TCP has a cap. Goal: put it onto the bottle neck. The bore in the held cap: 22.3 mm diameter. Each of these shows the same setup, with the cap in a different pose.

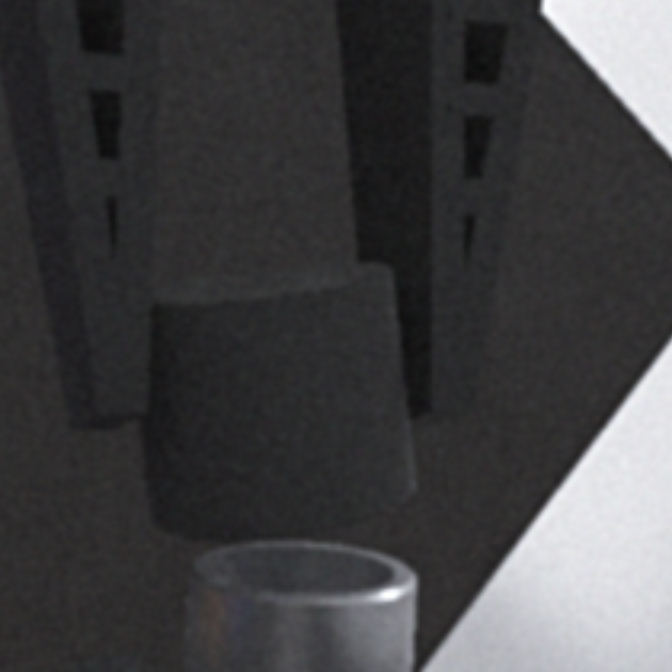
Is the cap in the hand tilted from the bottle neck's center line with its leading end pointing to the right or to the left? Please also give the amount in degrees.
right, 9°
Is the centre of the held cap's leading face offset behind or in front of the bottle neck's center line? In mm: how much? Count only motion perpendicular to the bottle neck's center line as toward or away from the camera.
behind, 1.0 mm
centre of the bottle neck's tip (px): (303, 568)

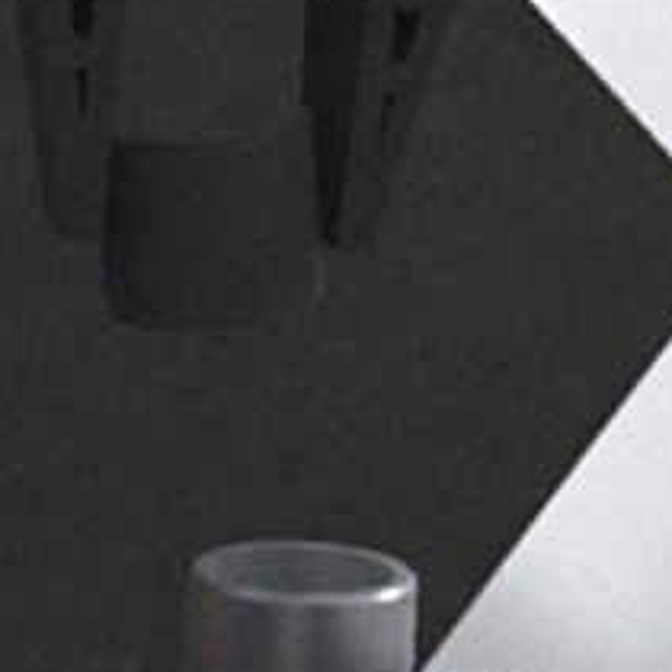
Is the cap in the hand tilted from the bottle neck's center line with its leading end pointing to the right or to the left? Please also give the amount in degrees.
right, 7°
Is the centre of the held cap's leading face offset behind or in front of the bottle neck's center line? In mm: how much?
behind, 31.8 mm
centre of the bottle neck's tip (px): (303, 568)

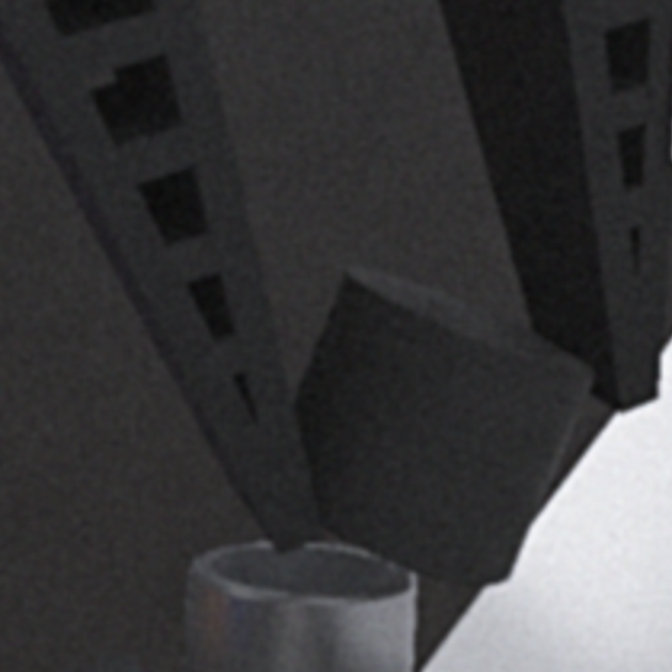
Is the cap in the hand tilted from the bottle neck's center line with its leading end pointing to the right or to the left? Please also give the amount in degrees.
left, 19°
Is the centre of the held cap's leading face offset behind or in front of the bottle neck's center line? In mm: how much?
behind, 2.4 mm
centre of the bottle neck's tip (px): (303, 568)

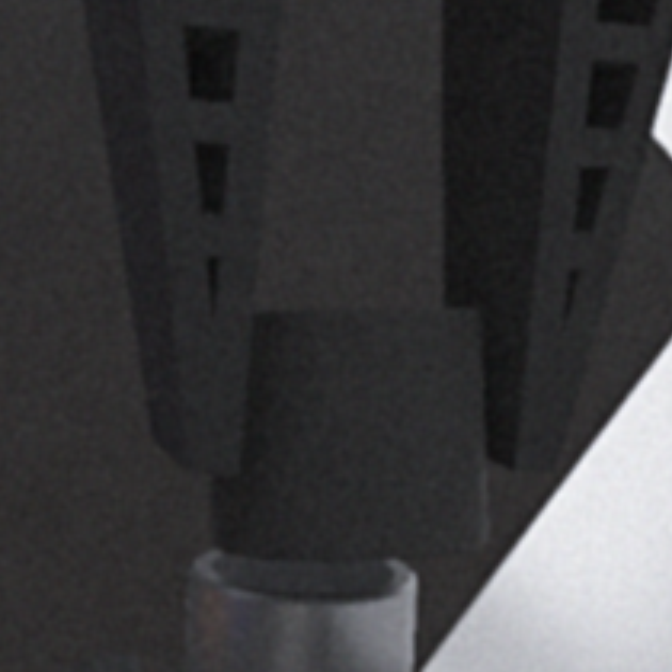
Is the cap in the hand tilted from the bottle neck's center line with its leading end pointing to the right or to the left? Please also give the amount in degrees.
right, 4°
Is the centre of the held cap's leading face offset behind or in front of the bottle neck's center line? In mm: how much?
in front, 3.3 mm
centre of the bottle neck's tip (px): (303, 568)

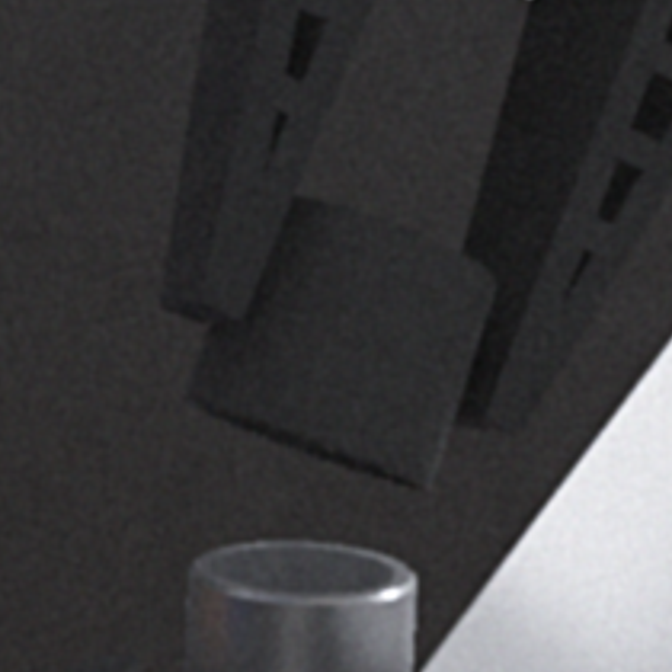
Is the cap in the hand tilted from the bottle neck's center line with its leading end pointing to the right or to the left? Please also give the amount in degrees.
left, 17°
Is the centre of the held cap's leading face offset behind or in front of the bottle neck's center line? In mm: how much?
behind, 2.4 mm
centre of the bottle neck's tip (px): (303, 568)
